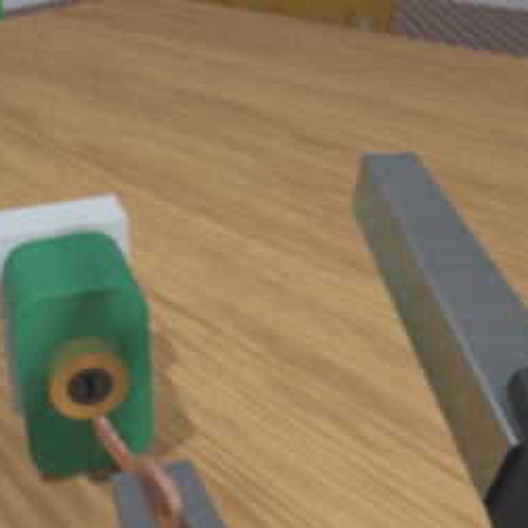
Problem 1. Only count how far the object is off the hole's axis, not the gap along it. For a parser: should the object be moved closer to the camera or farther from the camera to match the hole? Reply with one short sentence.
It should be moved closer to the camera.
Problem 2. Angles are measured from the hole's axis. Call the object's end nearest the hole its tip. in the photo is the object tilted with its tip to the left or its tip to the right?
left
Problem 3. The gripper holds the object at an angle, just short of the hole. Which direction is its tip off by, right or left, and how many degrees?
Left, 15 degrees
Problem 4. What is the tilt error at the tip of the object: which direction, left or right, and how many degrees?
Left, 15°
